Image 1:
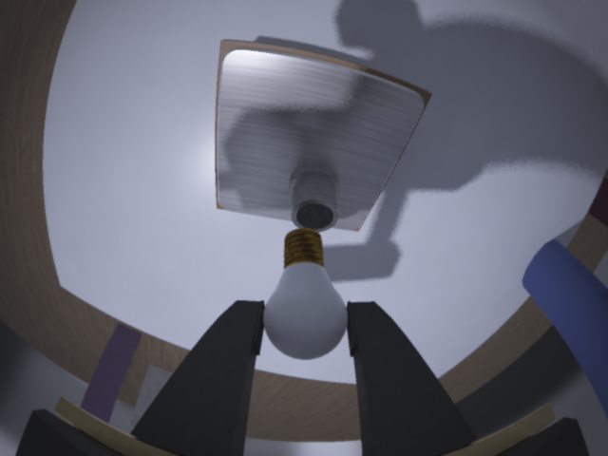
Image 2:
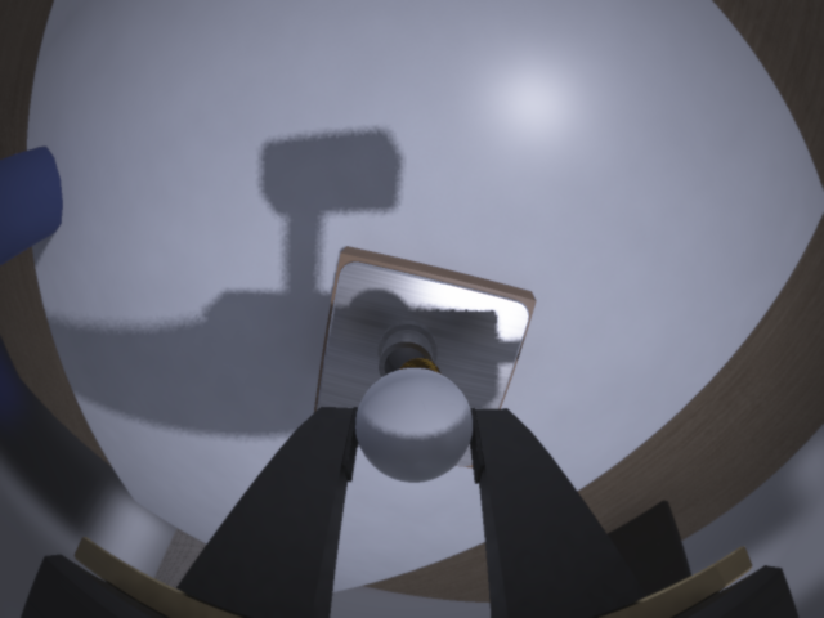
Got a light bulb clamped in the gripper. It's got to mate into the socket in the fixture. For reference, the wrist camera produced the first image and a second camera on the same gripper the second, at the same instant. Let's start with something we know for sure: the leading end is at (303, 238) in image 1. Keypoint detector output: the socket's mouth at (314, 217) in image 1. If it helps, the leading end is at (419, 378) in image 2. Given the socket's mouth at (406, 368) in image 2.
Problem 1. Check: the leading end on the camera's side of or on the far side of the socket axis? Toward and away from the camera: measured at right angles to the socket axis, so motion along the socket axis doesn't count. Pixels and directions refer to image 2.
Camera's side
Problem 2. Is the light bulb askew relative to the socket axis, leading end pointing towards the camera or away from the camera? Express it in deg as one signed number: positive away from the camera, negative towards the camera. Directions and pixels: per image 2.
3
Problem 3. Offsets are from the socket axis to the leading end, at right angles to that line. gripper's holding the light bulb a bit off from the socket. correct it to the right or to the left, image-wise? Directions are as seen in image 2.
to the left
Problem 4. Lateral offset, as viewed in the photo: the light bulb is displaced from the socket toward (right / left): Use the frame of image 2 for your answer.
Right
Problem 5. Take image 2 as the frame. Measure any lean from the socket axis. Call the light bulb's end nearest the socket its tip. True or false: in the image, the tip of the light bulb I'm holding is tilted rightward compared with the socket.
True
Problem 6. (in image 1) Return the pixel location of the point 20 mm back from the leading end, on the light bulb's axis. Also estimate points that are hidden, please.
(304, 289)
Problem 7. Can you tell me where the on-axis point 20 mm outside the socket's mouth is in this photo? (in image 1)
(315, 260)
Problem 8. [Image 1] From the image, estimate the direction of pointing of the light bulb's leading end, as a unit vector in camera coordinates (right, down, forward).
[-0.03, -0.79, 0.61]
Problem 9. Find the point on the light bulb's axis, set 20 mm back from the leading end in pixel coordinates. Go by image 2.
(416, 406)
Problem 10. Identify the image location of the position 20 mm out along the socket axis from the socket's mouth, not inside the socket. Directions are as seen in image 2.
(403, 394)
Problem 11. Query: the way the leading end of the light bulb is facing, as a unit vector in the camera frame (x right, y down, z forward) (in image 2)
[0.06, -0.14, 0.99]
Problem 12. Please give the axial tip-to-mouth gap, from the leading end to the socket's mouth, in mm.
10.2
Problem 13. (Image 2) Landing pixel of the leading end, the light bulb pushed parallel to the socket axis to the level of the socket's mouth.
(419, 366)
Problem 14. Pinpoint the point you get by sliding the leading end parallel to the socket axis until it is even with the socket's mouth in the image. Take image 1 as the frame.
(303, 218)
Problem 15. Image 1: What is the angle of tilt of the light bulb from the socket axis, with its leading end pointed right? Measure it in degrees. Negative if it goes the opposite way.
-2
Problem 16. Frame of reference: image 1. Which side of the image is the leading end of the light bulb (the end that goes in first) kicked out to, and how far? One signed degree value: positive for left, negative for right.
2°
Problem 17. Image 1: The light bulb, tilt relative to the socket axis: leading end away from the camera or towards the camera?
Towards
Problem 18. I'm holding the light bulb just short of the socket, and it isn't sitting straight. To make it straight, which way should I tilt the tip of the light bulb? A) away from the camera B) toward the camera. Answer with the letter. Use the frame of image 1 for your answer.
A
